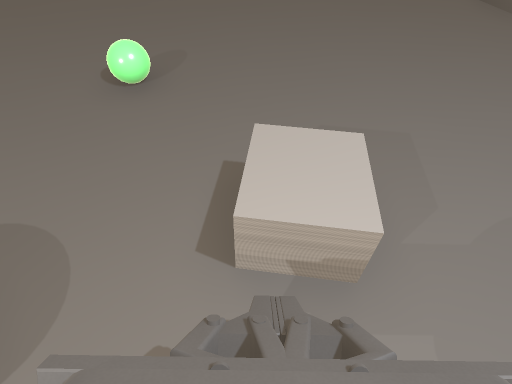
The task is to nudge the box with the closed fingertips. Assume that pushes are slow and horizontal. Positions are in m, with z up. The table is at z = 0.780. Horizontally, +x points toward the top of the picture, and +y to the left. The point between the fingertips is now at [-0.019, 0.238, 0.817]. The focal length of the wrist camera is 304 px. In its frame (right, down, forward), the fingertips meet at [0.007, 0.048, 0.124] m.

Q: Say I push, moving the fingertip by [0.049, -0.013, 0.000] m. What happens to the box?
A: It slides along with almost no turn.
